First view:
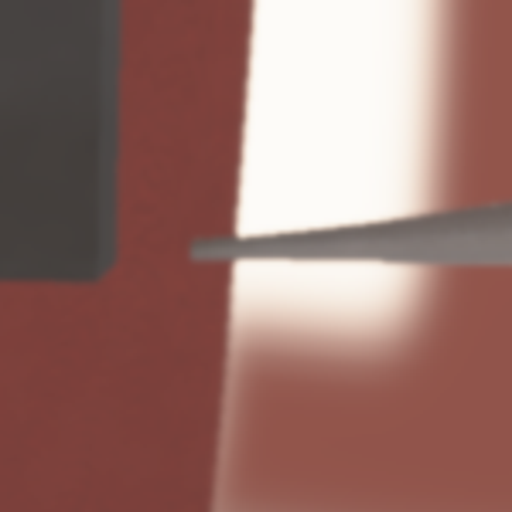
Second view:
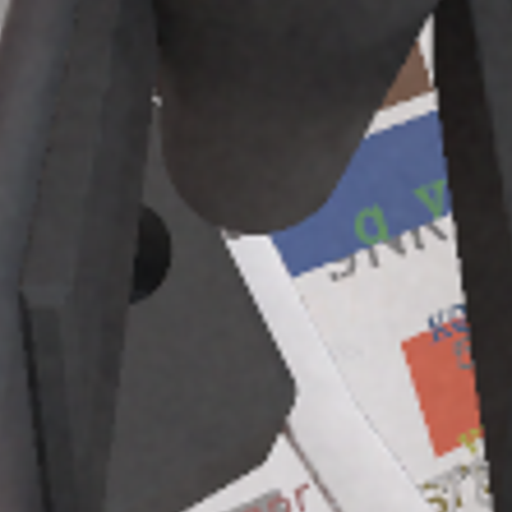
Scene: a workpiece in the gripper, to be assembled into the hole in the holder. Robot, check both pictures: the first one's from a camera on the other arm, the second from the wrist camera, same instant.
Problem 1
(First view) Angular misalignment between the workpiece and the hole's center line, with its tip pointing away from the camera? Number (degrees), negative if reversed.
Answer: 5
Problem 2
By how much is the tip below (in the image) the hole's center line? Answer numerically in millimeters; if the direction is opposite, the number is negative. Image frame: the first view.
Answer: 12.6
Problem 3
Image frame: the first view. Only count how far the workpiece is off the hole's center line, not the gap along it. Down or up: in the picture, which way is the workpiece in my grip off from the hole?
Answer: down
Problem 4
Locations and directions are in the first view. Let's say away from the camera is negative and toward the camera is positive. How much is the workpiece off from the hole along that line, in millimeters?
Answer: +4.4 mm
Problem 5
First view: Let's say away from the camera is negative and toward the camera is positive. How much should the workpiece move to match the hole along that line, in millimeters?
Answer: -4.4 mm
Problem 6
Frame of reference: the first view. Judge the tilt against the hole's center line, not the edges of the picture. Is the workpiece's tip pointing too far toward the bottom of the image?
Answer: Yes
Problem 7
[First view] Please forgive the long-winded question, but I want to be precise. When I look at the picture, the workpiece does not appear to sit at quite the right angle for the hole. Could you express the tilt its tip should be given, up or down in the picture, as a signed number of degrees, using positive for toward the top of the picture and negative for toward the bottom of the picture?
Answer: +2°
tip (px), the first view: (191, 249)
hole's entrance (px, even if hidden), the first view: (110, 130)
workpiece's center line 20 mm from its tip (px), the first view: (380, 241)
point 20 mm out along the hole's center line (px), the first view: (291, 132)
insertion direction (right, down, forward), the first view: [-0.99, -0.02, -0.10]
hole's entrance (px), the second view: (120, 251)
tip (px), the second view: (234, 232)
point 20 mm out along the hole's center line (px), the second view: (114, 210)
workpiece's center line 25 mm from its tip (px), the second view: (241, 196)
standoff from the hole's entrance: 8.4 mm
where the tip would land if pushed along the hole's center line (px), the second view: (231, 248)
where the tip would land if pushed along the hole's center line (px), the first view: (110, 249)
